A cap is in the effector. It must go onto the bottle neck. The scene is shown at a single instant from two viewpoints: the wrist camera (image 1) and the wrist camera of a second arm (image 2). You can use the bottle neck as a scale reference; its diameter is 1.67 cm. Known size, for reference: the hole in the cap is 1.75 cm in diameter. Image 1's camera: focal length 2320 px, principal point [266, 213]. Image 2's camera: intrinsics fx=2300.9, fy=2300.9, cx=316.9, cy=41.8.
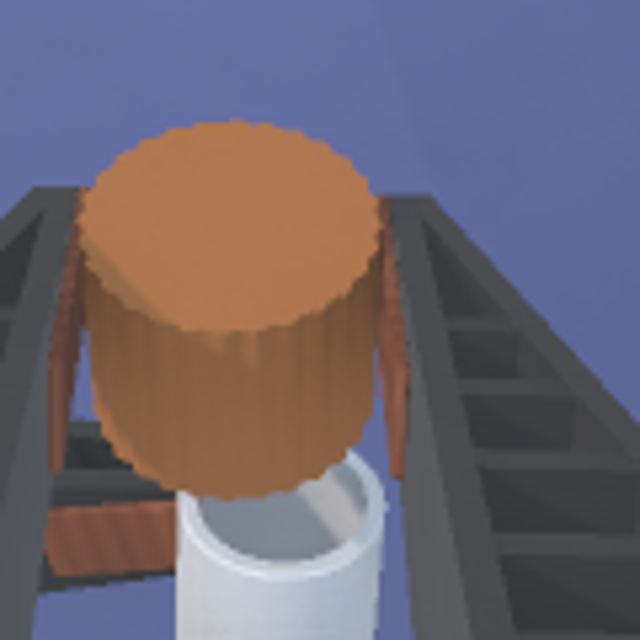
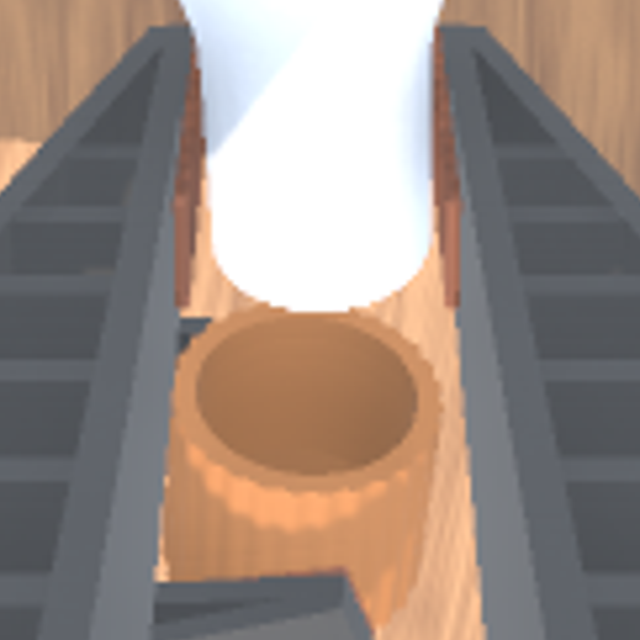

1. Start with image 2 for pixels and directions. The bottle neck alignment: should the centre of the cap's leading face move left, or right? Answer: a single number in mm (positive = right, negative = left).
1.6

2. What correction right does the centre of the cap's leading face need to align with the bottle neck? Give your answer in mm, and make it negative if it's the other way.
1.6

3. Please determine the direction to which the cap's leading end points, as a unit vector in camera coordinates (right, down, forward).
[0.07, -0.81, -0.59]

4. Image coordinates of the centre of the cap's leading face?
[306, 392]

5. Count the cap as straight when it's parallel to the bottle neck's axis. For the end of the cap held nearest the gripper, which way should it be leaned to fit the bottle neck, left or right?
right

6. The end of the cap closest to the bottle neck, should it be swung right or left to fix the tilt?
It should be swung left.

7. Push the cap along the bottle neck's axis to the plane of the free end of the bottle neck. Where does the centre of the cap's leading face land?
[301, 273]

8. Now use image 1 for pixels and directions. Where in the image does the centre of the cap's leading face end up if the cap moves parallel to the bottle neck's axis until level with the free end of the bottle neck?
[230, 507]

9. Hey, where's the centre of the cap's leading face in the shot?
[234, 390]

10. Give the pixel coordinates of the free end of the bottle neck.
[282, 498]

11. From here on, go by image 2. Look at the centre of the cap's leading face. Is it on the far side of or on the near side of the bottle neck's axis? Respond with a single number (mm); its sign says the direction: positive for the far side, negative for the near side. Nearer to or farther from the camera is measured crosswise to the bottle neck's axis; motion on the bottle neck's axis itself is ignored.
-3.9

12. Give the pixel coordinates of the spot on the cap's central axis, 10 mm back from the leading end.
[298, 481]

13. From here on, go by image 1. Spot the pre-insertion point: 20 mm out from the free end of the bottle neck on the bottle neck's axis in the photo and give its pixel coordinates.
[291, 311]

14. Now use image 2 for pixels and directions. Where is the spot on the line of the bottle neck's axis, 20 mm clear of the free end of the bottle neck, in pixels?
[328, 418]

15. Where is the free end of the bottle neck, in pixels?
[322, 237]

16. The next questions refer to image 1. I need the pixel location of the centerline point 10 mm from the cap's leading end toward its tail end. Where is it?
[231, 300]

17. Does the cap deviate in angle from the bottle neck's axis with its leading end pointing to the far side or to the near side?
far side

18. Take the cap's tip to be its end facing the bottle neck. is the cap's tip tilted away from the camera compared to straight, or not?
yes
